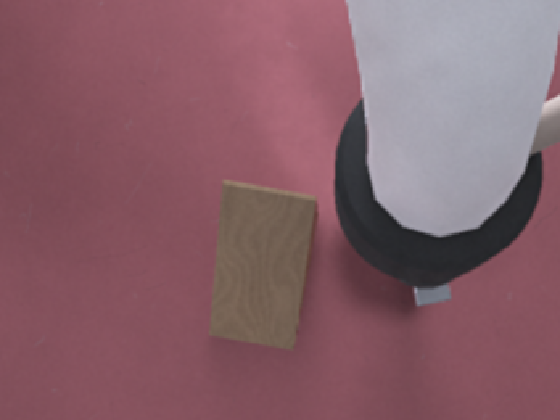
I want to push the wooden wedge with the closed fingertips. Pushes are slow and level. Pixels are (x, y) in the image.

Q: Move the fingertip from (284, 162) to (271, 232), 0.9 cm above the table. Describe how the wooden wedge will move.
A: It slides along with almost no turn.
